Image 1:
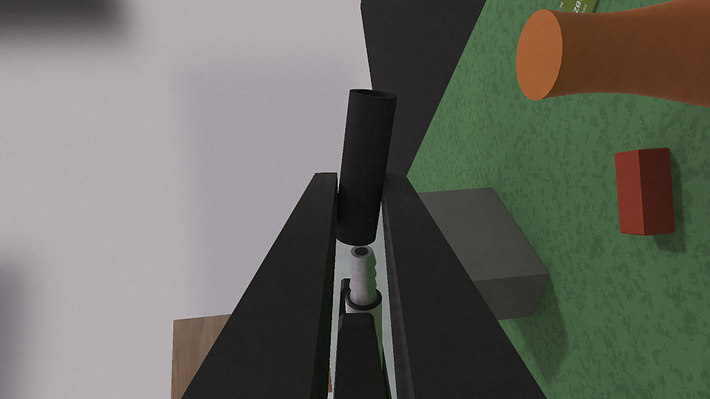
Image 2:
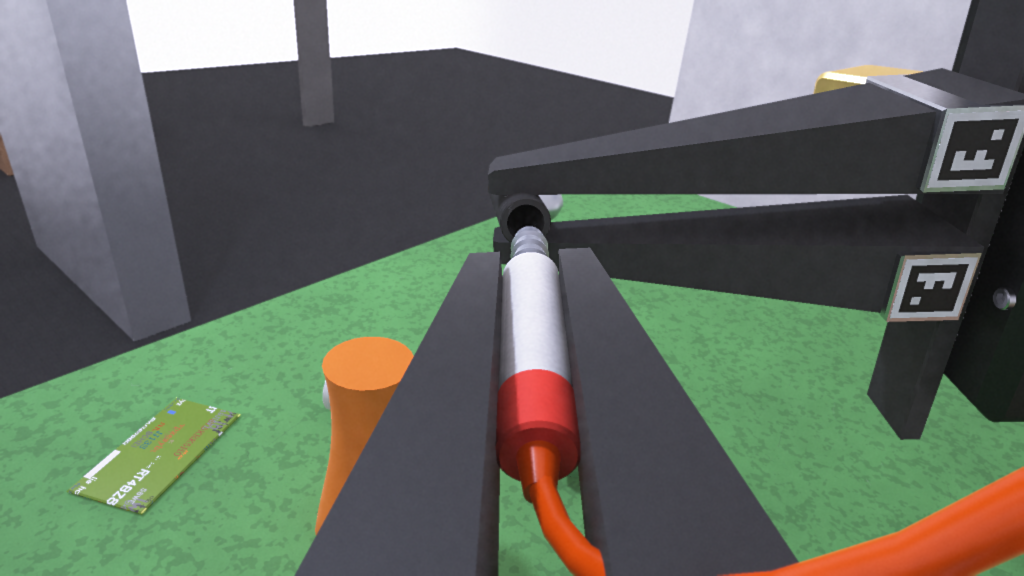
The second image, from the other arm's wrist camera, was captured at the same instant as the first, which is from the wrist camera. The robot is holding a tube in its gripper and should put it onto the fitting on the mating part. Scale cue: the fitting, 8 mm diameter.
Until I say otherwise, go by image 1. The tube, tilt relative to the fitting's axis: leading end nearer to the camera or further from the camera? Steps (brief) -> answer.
If it were straight, the tube would be seen about 56° from end-on
It's seen about 63° from end-on
Its back end leans 63 - 56 = 7° further from the camera, so its leading end points nearer to the camera
Answer: nearer
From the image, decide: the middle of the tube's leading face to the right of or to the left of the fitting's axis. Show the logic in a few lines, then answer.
Leading end at [354, 236], fitting at [361, 251]
Gap along the axis ≈ 4.7 mm
Pushed straight on, it lands at [355, 250]
Its miss has a component of 6.6 px to the left
Scale that way ≈ 3.59 px/mm
Offset = 6.6 / 3.59 = 1.8 mm
Answer: left
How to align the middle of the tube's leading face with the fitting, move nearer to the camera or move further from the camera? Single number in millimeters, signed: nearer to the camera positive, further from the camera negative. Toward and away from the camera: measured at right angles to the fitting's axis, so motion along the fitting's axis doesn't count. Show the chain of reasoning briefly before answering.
Image 1: leading end at [354, 236], fitting at [361, 251]
Image 2: leading end at [525, 222], fitting at [529, 239]
Let g be the gap along the axis, d the offset away from image 1's camera, and s the offset to the right in image 1
s ≈ -1.8 mm
In image 1 it looks 4.1 mm out along the axis: 0.81 g + 0.59 d + 0.01 s = 4.1
In image 2 it looks -0.6 mm across the axis (right is positive): -1.0 d - 0.02 s = -0.6
Solving: g = 4.6 mm, d = 0.6 mm
Answer: 0.6
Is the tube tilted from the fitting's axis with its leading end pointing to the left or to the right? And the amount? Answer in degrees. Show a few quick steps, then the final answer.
Leading end at [354, 236]
30 mm back along its center line: [368, 129]
If it were straight, that would be at [349, 132]
The difference has a component of 19.1 px to the right
At about 4.1 px/mm, that's 19.1 / 4.1 = 4.7 mm
Its back end leans asin(4.7 / 30) = 9° that way, so its leading end points to the left
Answer: left, 9°
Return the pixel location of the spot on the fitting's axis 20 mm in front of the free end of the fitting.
[359, 187]
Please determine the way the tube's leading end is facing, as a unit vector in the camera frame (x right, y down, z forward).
[-0.12, 0.92, 0.38]
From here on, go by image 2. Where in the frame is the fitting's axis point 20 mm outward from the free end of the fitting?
[527, 203]
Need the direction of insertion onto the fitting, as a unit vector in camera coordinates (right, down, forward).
[-0.01, 0.51, -0.86]
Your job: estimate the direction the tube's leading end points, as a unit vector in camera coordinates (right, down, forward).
[0.11, 0.36, -0.93]
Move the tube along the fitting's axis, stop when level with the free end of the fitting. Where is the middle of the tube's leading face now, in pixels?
[526, 231]
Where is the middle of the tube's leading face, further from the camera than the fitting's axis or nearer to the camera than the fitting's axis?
nearer
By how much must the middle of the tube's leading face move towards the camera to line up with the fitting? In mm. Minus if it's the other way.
-1.8
